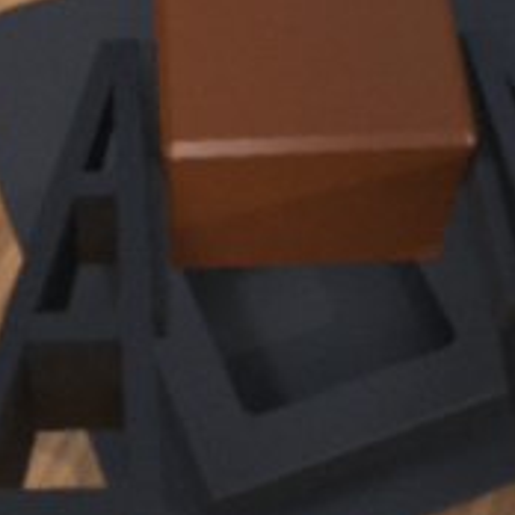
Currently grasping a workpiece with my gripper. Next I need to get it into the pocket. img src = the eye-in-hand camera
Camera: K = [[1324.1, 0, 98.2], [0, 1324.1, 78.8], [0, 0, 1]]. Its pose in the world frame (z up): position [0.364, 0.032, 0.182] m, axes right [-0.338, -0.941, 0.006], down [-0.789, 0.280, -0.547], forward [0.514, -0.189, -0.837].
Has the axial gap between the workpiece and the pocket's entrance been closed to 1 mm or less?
No
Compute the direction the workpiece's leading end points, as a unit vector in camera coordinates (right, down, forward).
[0.05, 0.57, 0.82]
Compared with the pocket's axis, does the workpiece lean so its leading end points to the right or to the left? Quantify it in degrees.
Right, 4°
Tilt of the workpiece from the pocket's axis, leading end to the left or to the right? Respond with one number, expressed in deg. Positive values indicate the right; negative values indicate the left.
4
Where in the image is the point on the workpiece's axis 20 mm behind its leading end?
(306, 58)
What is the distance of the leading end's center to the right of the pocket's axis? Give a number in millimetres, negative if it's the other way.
-6
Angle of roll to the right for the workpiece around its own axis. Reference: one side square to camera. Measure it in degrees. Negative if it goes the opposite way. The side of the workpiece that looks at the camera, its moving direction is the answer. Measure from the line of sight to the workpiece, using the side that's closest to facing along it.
12
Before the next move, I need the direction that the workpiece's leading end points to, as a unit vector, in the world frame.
[-0.05, -0.04, -1.00]
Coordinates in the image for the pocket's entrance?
(315, 298)
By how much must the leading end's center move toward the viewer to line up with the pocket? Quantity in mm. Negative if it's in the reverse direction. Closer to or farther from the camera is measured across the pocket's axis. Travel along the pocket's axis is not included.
-3
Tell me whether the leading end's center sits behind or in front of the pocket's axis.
In front
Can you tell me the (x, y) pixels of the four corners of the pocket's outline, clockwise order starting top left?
(175, 257), (377, 189), (460, 342), (247, 420)
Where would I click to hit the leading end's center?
(290, 177)
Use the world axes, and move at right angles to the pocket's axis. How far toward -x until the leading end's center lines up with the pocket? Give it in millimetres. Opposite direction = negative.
1
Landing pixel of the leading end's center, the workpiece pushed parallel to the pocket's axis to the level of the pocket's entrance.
(256, 306)
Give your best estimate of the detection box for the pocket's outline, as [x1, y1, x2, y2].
[175, 189, 460, 420]
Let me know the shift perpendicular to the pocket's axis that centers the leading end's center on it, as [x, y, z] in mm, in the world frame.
[-1.4, -7.0, 0.0]
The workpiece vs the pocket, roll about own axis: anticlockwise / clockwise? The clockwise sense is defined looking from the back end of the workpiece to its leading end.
Clockwise
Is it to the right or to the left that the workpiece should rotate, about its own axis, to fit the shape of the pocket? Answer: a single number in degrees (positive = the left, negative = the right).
-19
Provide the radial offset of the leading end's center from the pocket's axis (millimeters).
7 mm
